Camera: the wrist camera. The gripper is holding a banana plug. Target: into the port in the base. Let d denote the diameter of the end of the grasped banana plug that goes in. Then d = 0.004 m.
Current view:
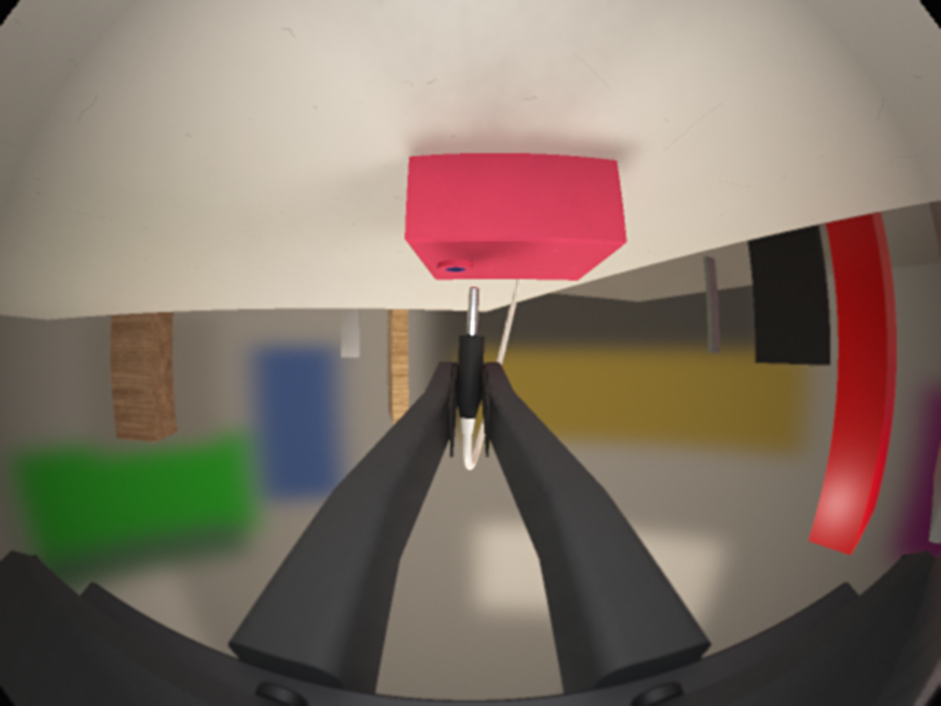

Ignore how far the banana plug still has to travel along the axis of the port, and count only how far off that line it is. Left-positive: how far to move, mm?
7.0 mm

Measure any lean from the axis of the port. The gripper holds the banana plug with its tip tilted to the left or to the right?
The tip is tilted to the right.

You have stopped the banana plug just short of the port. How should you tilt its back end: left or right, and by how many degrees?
Right, 3°
